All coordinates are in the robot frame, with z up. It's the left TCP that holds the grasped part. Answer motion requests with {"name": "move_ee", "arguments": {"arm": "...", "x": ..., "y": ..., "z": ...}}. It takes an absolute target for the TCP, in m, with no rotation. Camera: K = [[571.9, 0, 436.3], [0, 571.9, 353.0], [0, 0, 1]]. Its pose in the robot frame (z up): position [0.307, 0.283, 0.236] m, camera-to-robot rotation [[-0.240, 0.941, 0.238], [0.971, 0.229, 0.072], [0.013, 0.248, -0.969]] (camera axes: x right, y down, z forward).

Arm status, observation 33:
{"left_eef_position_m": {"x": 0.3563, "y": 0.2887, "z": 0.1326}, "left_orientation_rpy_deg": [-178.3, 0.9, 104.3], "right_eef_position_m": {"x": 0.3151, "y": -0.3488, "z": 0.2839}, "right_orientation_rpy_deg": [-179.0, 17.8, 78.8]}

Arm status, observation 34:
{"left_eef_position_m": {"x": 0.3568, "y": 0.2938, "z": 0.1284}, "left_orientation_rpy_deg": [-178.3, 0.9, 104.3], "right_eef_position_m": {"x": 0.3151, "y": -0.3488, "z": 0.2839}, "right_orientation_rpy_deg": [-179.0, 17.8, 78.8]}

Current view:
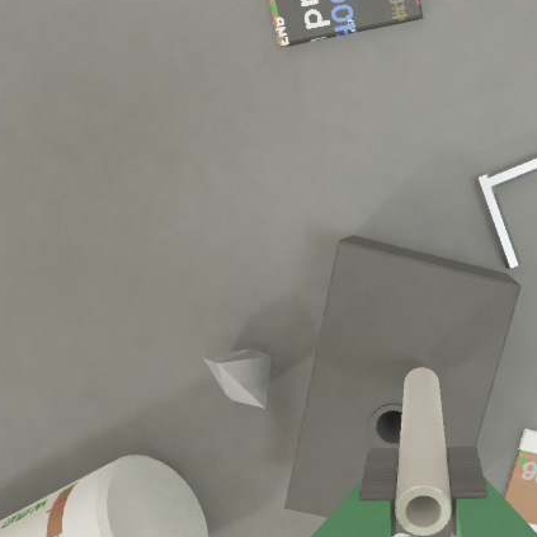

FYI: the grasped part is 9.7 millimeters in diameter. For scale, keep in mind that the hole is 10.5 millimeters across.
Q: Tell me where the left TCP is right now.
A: {"x": 0.3568, "y": 0.2938, "z": 0.1284}

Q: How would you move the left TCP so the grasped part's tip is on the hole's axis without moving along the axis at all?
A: {"name": "move_ee", "arguments": {"arm": "left", "x": 0.3744, "y": 0.2893, "z": 0.1284}}

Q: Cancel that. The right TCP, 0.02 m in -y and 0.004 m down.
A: {"name": "move_ee", "arguments": {"arm": "right", "x": 0.3151, "y": -0.3688, "z": 0.2799}}

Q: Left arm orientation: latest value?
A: [-178.3, 0.9, 104.3]

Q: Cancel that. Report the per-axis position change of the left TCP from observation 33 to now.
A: {"x": 0.0005, "y": 0.0051, "z": -0.0042}
